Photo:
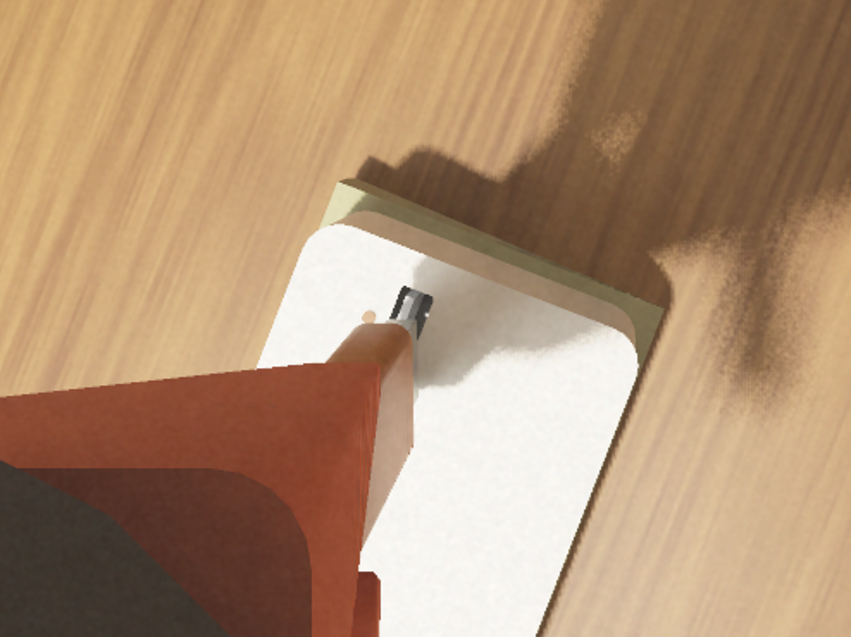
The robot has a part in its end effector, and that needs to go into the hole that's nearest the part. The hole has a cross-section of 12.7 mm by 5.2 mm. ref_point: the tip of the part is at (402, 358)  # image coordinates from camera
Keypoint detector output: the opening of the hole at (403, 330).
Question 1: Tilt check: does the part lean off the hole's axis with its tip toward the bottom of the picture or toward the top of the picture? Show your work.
Tip at (402, 358)
10 mm back along its center line: (385, 384)
If it were straight, that would be at (387, 378)
The difference has a component of 6.3 px toward the bottom of the picture
At about 7.32 px/mm, that's 6.3 / 7.32 = 0.9 mm
Its back end leans asin(0.9 / 10) = 5° that way, so its tip points toward the top of the picture
Answer: Up

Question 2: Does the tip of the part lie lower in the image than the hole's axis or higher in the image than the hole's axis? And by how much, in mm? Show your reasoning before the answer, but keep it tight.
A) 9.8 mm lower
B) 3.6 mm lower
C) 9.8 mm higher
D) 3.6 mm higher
Tip at (402, 358), hole at (403, 330)
Gap along the axis ≈ 2.2 mm
Pushed straight in, it lands at (405, 354)
Its miss has a component of 24.1 px toward the bottom of the picture
Scale that way ≈ 6.73 px/mm
Offset = 24.1 / 6.73 = 3.6 mm
Answer: B

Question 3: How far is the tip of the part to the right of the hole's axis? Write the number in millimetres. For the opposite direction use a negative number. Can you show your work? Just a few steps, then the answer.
Tip at (402, 358), hole at (403, 330)
Gap along the axis ≈ 2.2 mm
Pushed straight in, it lands at (405, 354)
Its miss has a component of 2.6 px right
Scale that way ≈ 6.73 px/mm
Offset = 2.6 / 6.73 = 0.4 mm
Answer: 0.4

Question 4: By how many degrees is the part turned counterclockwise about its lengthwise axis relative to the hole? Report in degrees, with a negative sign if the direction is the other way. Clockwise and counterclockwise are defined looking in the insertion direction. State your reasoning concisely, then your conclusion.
Across its tip, its midline runs from (387, 358) to (418, 358)
Matched to the hole, that would run from (388, 353) to (417, 364)
So it's rolled about 21° counterclockwise
Answer: 21
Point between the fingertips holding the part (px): (347, 482)
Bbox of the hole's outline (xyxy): [371, 284, 434, 376]
